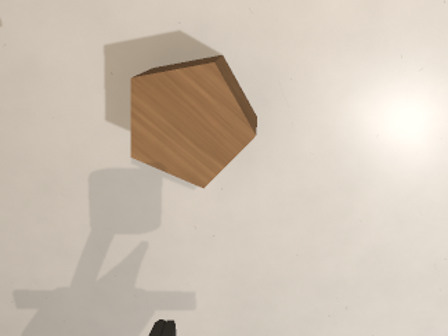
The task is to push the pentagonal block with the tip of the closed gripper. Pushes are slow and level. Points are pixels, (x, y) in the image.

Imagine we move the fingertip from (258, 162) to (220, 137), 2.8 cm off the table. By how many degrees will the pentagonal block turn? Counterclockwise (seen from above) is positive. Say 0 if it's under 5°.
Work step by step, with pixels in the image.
In the image, it goes mostly left.
The center of mass is at (193, 117).
The push's line passes through the center of mass.
Pushing left, through the center of mass, slides it with almost no turn.
Answer: 0
